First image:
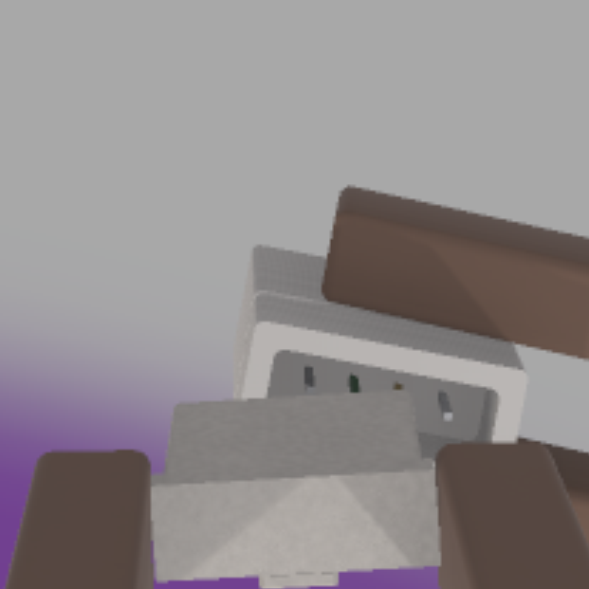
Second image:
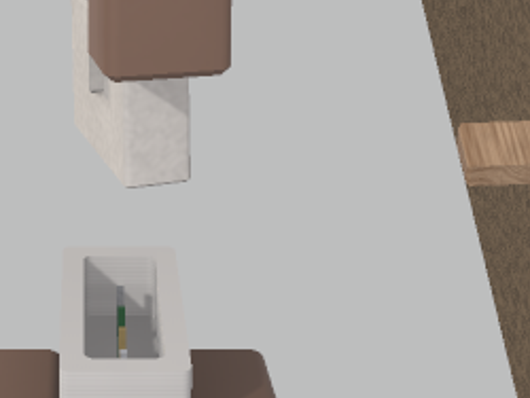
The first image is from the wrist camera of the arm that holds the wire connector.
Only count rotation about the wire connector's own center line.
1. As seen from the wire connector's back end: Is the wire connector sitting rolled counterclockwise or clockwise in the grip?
Counterclockwise

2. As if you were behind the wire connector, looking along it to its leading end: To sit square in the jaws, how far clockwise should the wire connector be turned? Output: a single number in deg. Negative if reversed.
3

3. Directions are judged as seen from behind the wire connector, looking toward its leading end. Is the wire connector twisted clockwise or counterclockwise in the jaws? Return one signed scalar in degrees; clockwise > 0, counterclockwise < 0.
-3

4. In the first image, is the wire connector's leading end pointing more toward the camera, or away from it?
Away

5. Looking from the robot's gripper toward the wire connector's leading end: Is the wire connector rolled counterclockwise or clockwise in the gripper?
Counterclockwise
